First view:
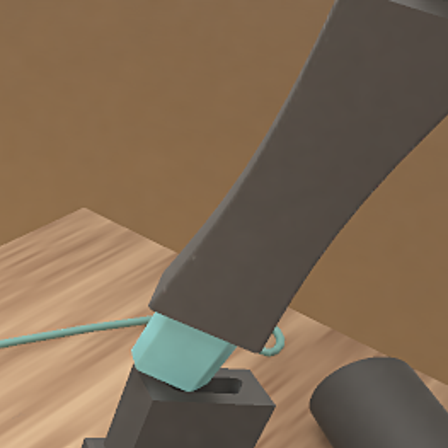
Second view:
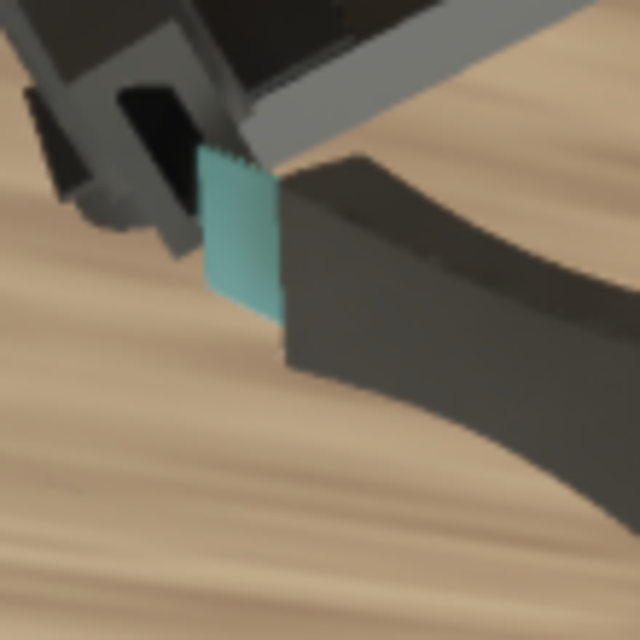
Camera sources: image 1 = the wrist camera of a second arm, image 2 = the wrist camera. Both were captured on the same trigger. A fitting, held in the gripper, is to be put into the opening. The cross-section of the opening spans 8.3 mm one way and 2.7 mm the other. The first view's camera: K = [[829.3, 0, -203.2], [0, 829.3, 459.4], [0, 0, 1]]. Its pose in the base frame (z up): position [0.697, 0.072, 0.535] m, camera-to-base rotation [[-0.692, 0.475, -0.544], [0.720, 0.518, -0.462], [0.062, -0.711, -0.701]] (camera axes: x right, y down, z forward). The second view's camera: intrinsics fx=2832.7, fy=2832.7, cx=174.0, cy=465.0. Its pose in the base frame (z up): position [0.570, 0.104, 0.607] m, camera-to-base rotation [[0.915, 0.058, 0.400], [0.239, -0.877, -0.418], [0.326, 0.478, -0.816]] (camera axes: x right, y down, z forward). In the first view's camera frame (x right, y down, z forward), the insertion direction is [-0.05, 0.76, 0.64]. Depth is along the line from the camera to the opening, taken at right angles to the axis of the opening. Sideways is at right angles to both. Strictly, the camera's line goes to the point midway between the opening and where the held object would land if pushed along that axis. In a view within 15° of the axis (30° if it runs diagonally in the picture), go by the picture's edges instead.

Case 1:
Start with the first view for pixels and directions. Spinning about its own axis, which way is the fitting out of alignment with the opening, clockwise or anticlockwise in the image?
It's out clockwise.
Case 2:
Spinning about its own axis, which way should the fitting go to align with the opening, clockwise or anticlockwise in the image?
It should go anticlockwise.
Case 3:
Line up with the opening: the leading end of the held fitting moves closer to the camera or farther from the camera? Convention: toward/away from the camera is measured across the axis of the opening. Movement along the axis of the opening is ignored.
Farther
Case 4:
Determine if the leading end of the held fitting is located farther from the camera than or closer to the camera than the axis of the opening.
Closer
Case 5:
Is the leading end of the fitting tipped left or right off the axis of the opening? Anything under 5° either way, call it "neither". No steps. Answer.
Left
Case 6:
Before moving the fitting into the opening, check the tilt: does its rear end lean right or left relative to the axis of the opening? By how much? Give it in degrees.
Right, 10°
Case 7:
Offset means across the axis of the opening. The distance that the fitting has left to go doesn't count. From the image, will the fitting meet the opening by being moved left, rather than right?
No
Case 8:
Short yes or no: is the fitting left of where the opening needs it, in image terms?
Yes
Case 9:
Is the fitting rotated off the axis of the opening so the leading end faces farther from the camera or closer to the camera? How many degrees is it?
Farther, 17°
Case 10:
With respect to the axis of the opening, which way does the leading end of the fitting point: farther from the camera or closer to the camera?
Farther
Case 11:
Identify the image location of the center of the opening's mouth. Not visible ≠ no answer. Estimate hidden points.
[202, 384]
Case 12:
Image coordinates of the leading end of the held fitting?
[165, 374]
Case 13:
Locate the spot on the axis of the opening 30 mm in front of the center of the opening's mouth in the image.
[355, 41]
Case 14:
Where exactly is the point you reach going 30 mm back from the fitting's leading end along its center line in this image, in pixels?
[366, 93]
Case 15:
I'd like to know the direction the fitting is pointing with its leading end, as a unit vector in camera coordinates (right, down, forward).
[-0.04, 0.50, 0.87]
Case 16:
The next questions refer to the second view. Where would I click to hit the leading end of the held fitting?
[217, 212]
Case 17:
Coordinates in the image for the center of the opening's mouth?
[174, 144]
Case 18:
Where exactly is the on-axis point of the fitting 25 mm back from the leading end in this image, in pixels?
[547, 364]
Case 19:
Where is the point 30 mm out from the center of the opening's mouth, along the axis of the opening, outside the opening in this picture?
[377, 472]
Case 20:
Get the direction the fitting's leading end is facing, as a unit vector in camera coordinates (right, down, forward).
[-0.54, -0.32, 0.77]
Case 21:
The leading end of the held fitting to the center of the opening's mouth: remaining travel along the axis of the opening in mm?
1 mm
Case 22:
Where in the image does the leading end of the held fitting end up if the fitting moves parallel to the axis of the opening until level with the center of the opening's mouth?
[211, 203]
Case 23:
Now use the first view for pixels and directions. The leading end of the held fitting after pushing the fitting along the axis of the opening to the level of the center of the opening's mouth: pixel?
[161, 382]
